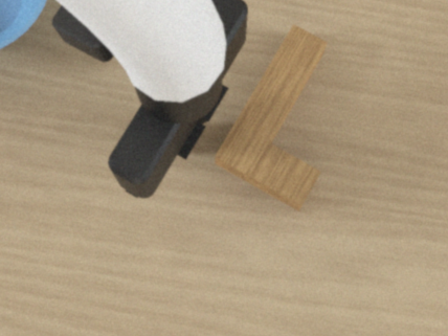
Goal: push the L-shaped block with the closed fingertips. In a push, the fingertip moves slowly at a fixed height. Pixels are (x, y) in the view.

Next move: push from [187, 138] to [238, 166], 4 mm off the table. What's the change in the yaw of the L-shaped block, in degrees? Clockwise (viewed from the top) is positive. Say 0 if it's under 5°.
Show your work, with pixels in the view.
In the view, it goes mostly right.
The center of mass is at [274, 123].
The push's line passes below the center of mass.
Pushing right, below the center of mass, turns it counterclockwise.
Answer: -16
